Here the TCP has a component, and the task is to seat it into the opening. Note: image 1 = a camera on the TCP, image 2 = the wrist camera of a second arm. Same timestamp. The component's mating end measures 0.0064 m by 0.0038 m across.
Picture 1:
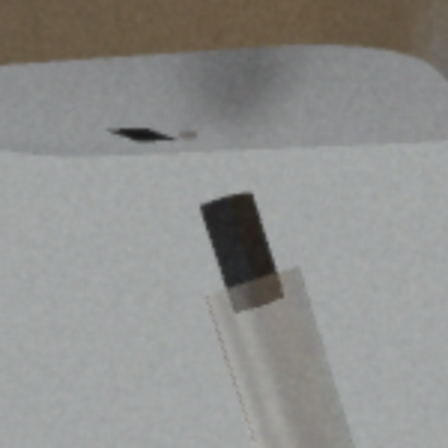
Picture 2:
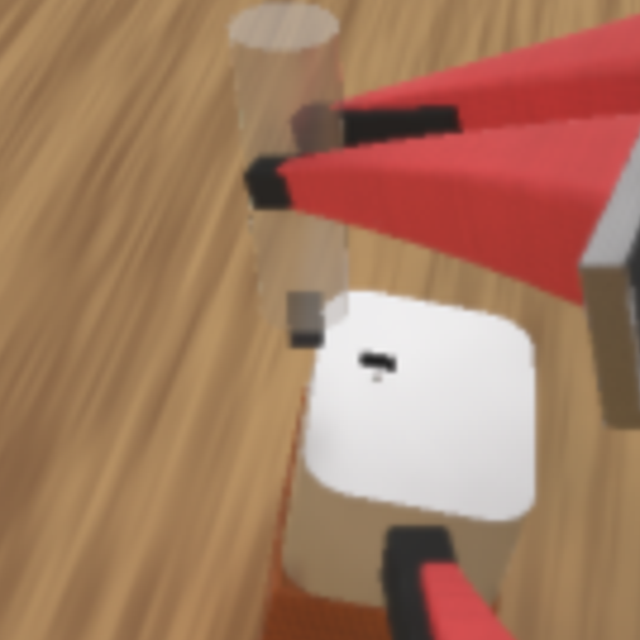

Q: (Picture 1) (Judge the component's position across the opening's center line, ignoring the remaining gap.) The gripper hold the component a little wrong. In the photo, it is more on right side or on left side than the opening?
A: Right side
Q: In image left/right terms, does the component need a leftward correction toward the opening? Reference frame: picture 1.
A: Yes
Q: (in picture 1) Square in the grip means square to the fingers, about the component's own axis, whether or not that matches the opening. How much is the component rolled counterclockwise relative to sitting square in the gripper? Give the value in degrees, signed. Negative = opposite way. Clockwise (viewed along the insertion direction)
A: +22
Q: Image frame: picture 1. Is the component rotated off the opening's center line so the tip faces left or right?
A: Left
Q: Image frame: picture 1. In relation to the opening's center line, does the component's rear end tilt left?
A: No
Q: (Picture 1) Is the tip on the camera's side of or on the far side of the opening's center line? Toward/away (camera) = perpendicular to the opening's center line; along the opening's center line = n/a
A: Far side
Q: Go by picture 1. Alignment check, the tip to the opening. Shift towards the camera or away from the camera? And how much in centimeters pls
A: Towards, 1.14 cm
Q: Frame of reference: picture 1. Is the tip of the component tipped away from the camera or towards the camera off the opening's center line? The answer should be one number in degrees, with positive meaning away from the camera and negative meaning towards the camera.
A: -2
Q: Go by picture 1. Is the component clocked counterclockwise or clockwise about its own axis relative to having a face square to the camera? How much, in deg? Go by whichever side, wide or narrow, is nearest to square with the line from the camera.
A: Counterclockwise, 27 deg
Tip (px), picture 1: (225, 198)
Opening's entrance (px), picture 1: (142, 135)
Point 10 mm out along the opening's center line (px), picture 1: (144, 234)
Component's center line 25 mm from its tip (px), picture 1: (291, 404)
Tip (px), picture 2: (307, 339)
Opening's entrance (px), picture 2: (378, 361)
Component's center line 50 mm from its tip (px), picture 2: (294, 161)
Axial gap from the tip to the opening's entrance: 0.48 cm
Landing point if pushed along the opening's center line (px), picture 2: (303, 358)
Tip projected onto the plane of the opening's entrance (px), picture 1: (225, 154)
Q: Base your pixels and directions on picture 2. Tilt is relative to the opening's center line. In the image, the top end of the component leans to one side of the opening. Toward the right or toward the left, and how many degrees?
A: Toward the left, 8°
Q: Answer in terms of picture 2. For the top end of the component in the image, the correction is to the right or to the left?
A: right
